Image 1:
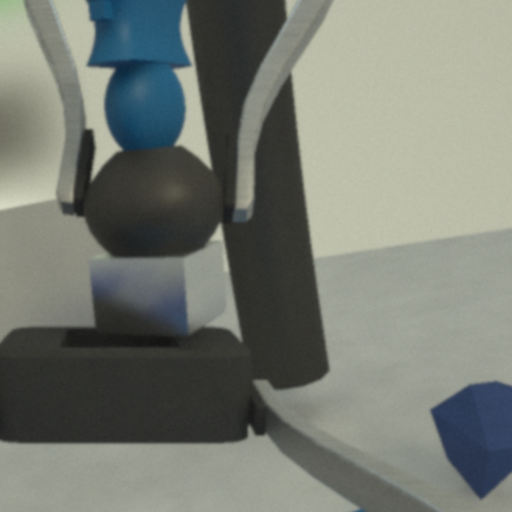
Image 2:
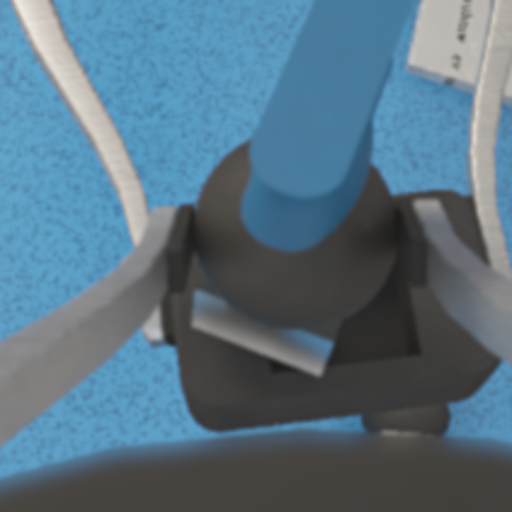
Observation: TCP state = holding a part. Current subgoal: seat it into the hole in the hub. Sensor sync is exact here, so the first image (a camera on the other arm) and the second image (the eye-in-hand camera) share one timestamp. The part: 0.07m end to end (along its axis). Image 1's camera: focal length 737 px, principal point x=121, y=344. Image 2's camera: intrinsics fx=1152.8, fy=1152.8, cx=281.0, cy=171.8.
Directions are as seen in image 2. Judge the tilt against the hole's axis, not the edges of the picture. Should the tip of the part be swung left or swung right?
It should be swung right.

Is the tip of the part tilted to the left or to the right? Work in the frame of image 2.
The tip is tilted to the left.

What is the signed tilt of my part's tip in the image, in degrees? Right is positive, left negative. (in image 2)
-4°

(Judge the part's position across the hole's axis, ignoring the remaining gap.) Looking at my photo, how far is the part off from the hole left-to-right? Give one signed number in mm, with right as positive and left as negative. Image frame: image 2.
-9.5 mm

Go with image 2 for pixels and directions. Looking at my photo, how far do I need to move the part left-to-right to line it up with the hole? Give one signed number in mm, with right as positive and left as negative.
+9.5 mm

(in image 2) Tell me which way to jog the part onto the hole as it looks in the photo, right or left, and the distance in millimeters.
Right, 9.5 millimeters

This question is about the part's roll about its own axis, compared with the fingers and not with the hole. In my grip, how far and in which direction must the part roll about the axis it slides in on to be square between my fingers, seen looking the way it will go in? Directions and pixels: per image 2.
21° counterclockwise

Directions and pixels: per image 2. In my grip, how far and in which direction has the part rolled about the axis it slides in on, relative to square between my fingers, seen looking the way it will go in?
21° clockwise

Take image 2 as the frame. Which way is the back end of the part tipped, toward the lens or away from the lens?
Away from the lens

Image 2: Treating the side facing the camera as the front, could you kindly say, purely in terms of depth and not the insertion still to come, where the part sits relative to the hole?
In front of it

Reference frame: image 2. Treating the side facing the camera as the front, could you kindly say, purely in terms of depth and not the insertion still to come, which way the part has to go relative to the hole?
Toward the back

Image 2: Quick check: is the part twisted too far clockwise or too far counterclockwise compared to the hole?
clockwise
